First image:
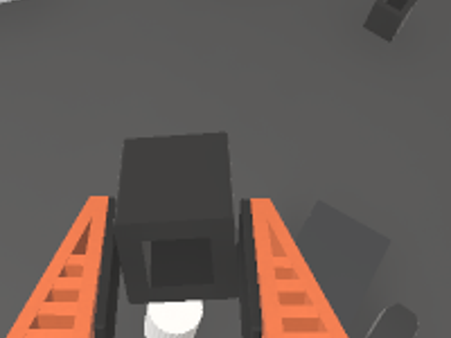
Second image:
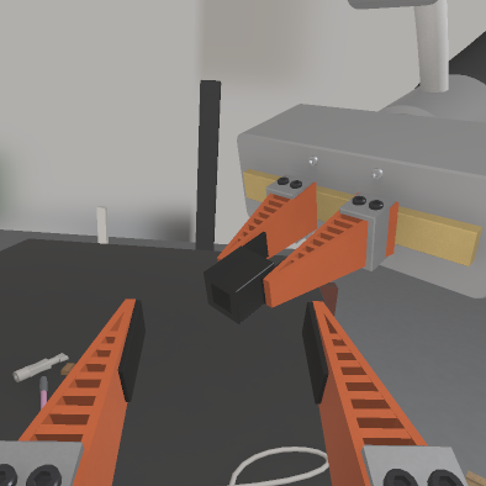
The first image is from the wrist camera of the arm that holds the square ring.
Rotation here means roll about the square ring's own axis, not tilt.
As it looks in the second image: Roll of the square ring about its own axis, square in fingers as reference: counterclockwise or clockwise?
Clockwise
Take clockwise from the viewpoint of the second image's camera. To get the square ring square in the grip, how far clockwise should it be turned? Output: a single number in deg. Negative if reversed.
-6
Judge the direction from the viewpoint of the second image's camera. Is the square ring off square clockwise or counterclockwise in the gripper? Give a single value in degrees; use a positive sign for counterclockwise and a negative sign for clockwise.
-6
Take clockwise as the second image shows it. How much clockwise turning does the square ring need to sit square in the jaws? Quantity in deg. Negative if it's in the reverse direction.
-6
